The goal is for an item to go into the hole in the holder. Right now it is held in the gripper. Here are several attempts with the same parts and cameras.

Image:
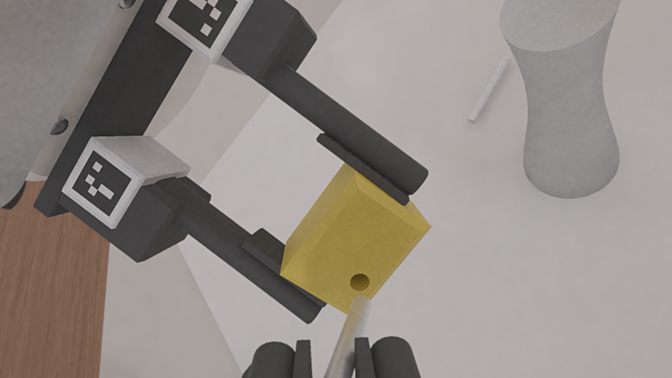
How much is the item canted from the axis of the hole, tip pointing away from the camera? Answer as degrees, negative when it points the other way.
7
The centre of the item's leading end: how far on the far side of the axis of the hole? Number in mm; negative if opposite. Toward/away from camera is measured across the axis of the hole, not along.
0.9
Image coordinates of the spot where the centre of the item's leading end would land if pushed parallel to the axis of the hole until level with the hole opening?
[358, 286]
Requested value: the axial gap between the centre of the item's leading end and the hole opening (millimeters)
7.8 mm

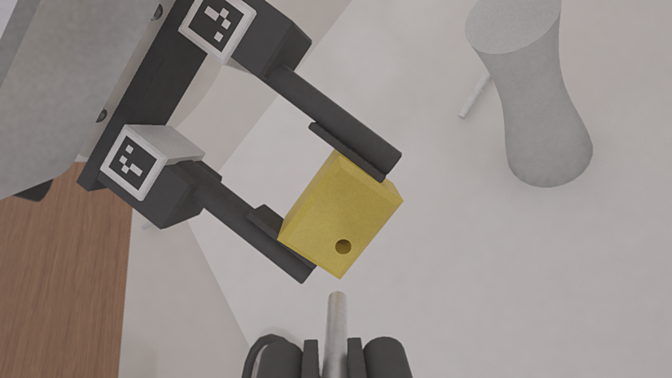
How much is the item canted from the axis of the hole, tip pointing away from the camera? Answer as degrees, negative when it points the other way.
0
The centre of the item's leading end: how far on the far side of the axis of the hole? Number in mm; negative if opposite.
0.5
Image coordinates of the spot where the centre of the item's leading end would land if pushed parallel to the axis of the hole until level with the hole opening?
[336, 248]
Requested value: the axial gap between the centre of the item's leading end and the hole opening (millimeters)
26.3 mm

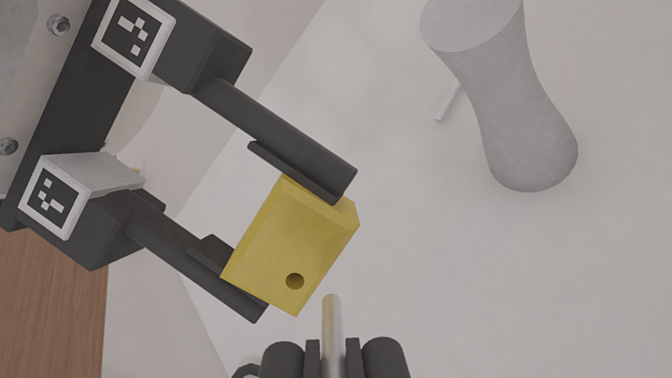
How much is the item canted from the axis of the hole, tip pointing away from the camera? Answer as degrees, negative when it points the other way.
2
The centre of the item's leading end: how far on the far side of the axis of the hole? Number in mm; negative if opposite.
-1.6
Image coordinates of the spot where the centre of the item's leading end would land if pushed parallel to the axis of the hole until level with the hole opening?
[330, 277]
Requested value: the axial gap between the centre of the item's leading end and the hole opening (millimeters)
11.4 mm

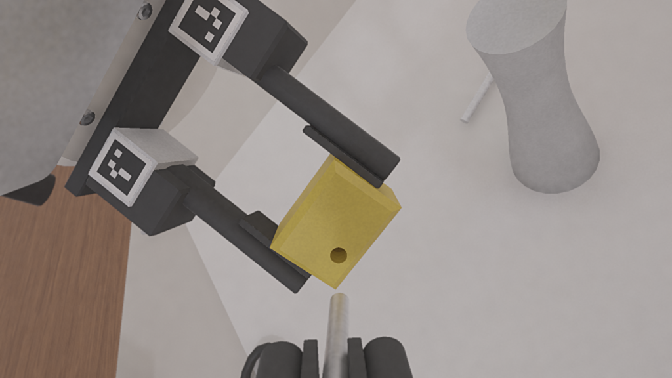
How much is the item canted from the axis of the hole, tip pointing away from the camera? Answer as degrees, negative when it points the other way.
1
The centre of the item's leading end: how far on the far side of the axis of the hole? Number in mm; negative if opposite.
1.1
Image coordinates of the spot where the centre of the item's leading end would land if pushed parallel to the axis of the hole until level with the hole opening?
[338, 258]
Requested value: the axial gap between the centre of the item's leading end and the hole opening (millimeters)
21.3 mm

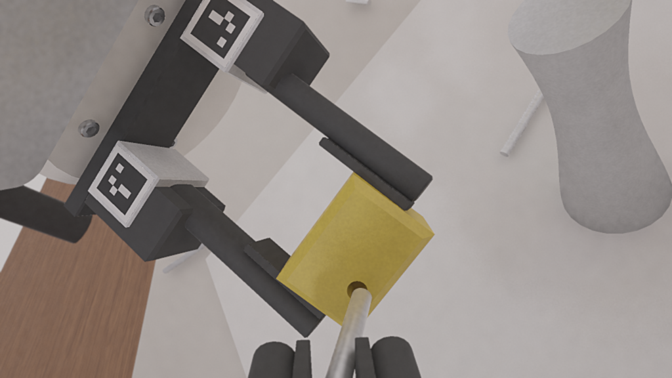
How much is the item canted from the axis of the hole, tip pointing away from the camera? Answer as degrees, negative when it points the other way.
-12
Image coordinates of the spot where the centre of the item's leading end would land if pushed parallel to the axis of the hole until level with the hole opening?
[362, 291]
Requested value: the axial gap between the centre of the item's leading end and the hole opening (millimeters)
3.0 mm
